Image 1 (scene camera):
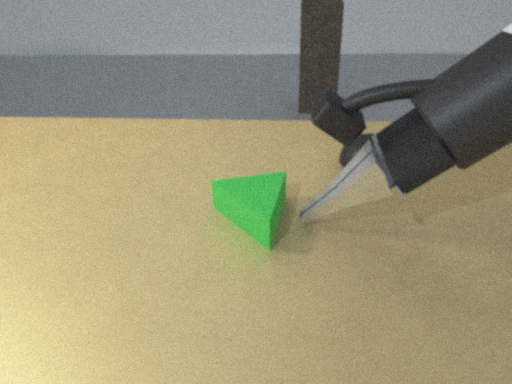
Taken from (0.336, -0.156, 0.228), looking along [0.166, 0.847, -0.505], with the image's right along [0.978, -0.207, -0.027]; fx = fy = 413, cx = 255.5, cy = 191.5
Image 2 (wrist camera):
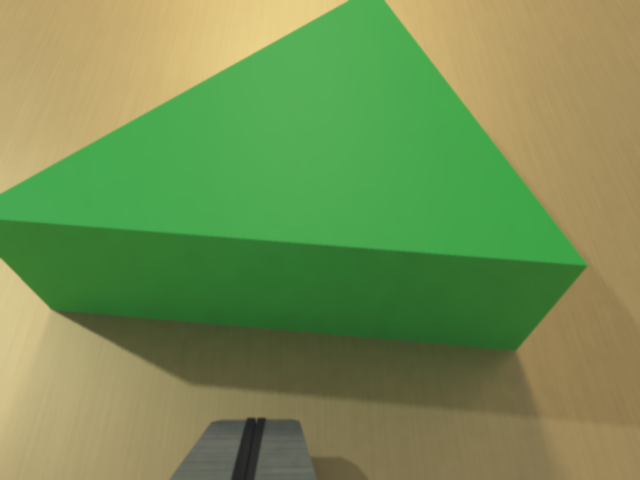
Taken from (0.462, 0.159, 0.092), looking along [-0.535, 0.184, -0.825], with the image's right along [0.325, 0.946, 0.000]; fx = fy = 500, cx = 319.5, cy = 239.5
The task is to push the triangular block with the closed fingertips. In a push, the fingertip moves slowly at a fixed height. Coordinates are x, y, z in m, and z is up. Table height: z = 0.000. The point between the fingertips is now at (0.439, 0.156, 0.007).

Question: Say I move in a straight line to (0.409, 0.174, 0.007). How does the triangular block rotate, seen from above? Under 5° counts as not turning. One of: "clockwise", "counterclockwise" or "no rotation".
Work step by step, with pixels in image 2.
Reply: The push goes from (257, 431) to (302, 253).
In image 2, it goes mostly up.
The center of mass is at (312, 189). Projected to the push's height, it's at (312, 216).
The push's line passes through the center of mass.
Pushing up, through the center of mass, slides it with almost no turn.
Answer: no rotation

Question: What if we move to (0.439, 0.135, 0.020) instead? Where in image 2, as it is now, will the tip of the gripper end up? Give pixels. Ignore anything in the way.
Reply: (94, 459)
